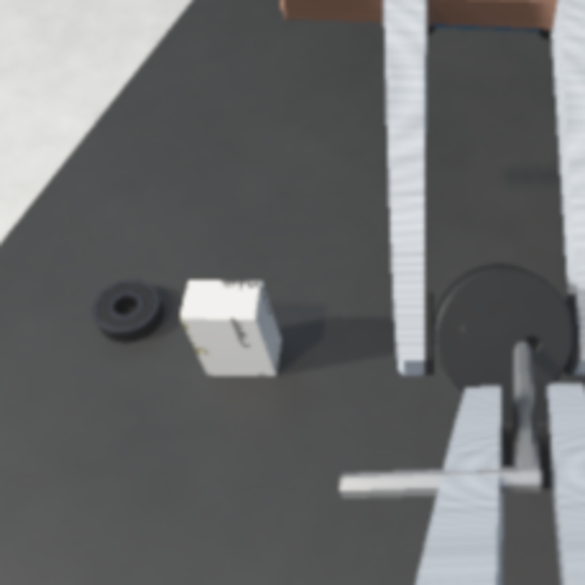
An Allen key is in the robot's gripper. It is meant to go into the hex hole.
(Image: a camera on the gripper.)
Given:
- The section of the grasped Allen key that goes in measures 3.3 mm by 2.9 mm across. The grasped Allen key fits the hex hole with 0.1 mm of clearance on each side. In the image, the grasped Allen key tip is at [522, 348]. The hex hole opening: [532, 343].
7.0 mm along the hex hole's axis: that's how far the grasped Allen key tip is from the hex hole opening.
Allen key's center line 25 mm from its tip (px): [524, 382]
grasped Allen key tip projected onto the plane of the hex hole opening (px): [519, 344]
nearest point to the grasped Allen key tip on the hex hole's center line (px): [536, 348]

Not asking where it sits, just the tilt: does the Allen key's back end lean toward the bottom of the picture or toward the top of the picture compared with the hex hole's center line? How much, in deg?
down, 6°

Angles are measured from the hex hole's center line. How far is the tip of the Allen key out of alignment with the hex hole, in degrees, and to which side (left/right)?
6 degrees, right

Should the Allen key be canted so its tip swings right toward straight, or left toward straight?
Left

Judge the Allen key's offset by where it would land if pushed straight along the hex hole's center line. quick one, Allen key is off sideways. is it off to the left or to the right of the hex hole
to the left

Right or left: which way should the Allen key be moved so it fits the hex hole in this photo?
right

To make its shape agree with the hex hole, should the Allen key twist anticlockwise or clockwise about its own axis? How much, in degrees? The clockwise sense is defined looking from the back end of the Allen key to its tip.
Hard to tell from this view: probably between 9° clockwise and 31° anticlockwise. A closer look or another angle would help.
